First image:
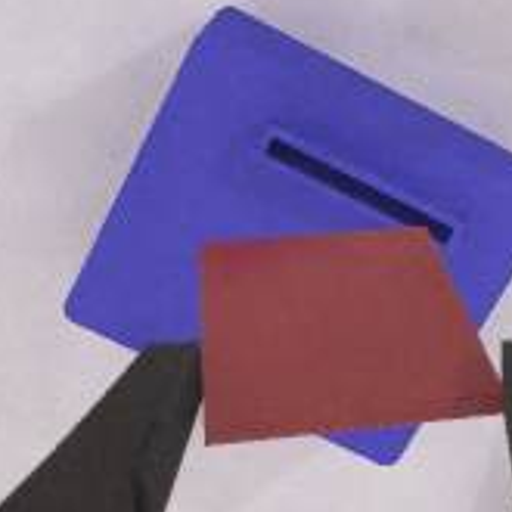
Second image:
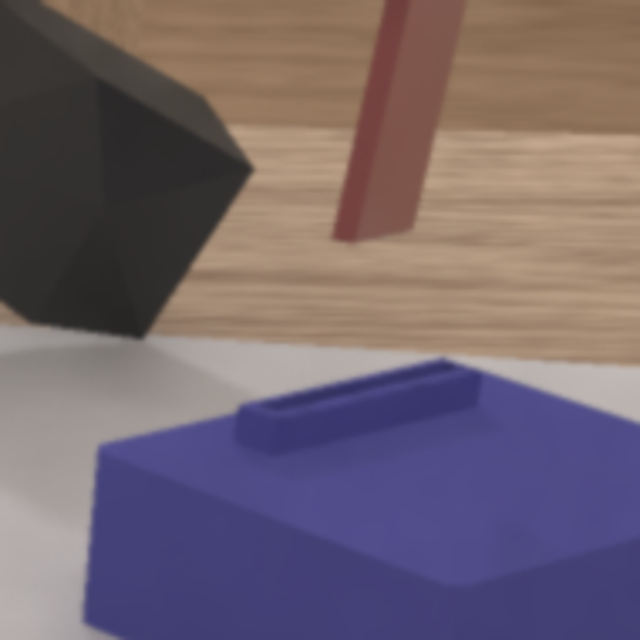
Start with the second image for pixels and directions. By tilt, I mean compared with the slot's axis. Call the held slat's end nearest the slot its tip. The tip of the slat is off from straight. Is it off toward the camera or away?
toward
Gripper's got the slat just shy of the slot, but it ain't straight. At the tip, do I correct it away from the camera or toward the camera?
Away
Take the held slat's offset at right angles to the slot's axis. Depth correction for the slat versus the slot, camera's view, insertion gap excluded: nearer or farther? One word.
farther
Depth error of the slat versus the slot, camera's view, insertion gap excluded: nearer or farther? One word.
nearer
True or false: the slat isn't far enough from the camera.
True
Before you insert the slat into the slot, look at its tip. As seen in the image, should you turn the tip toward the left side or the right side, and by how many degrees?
The right side, 6 degrees
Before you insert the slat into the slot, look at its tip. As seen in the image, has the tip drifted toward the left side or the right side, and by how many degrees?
The left side, 6 degrees
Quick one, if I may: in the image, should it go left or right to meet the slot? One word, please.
right
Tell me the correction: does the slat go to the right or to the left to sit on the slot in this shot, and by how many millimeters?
To the right, 1.0 millimeters
